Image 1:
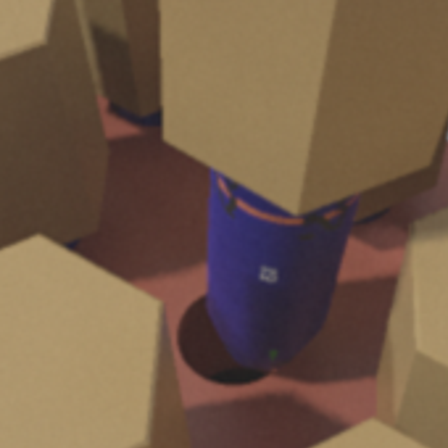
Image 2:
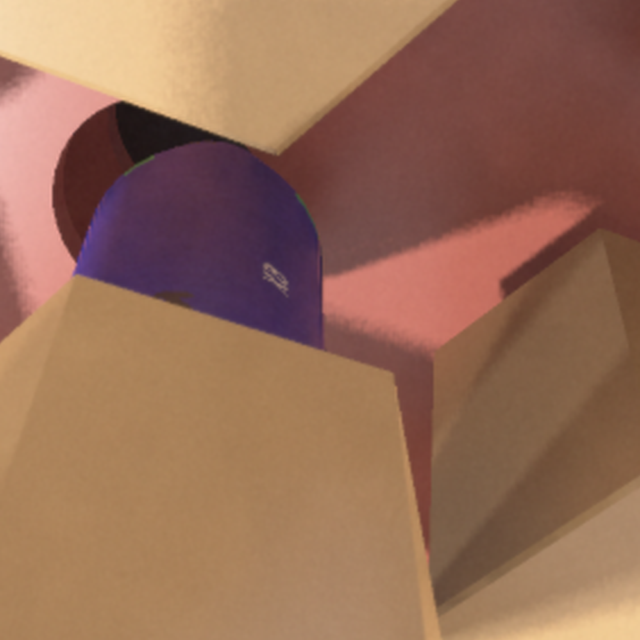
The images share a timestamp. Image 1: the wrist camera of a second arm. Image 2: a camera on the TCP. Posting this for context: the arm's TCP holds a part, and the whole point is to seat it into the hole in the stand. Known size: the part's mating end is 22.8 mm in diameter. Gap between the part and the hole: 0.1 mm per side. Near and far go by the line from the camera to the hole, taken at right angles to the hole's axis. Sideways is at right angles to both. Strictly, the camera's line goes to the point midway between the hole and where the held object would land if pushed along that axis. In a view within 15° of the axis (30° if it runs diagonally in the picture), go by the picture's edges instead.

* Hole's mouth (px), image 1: (234, 335)
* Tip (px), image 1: (262, 335)
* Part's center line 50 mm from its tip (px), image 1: (288, 171)
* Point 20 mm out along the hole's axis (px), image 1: (230, 279)
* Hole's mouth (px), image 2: (159, 207)
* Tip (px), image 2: (211, 216)
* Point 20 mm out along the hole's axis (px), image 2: (124, 278)
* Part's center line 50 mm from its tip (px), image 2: (176, 442)
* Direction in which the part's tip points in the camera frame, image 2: [0.02, -0.54, 0.84]
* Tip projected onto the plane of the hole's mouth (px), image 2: (214, 208)
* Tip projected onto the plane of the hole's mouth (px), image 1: (262, 341)

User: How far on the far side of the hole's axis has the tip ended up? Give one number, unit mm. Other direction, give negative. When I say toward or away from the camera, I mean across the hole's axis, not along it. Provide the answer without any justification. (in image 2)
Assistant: -2.5

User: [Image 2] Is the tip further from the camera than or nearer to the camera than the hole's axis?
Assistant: Nearer

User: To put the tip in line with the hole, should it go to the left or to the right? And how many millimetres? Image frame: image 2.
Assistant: Left, 5.3 mm

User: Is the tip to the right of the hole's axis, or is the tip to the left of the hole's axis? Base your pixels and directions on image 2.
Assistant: Right

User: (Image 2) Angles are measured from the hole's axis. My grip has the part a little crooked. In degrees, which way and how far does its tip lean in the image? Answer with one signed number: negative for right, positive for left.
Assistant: 4°

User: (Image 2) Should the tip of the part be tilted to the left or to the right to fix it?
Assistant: The tip should be tilted to the right.

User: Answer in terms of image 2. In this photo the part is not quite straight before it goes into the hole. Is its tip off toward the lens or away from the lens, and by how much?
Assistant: Away from the lens, 2°

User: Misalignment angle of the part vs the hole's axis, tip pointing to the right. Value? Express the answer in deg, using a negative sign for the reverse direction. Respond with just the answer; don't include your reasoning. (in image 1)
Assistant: -5

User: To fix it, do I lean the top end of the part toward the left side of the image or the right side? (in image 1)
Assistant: Left side
